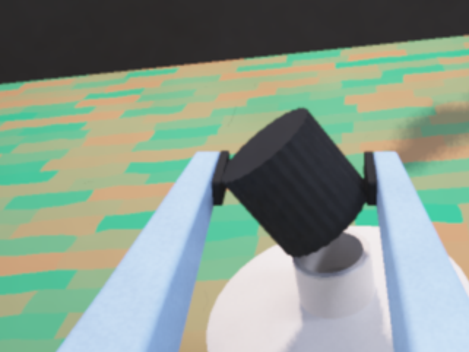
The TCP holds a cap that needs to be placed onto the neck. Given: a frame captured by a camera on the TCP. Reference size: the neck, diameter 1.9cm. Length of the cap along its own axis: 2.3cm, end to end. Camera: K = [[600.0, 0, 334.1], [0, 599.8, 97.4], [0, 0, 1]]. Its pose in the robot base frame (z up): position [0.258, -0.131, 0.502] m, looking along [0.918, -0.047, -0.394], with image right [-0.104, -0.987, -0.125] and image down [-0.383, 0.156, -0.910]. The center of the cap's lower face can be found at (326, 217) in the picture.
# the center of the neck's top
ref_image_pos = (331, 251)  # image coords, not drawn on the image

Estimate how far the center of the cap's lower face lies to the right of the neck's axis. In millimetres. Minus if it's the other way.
0.1
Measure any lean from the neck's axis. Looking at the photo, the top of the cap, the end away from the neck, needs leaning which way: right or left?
right
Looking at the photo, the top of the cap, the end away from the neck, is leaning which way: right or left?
left
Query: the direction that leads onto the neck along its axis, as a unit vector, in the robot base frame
[0.00, 0.00, -1.00]
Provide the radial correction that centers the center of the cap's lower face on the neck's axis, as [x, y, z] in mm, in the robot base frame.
[1.3, 0.1, 0.0]
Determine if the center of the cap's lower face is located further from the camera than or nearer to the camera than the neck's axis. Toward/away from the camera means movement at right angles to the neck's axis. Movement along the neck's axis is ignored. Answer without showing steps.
nearer
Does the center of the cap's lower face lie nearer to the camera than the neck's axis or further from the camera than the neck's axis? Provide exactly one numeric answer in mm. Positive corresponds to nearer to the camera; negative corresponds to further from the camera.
1.3
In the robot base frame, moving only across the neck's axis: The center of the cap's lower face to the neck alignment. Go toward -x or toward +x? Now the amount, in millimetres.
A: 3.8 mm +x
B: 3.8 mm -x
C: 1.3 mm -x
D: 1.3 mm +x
D
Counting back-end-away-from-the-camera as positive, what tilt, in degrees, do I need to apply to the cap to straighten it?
-7 degrees
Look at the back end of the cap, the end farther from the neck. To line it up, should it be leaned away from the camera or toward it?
Toward it
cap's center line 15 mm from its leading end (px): (285, 169)
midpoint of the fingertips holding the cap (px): (297, 161)
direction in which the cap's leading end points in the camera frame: [0.60, 0.76, 0.26]
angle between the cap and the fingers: 95 degrees
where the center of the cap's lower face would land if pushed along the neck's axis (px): (332, 254)
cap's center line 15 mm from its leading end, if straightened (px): (317, 160)
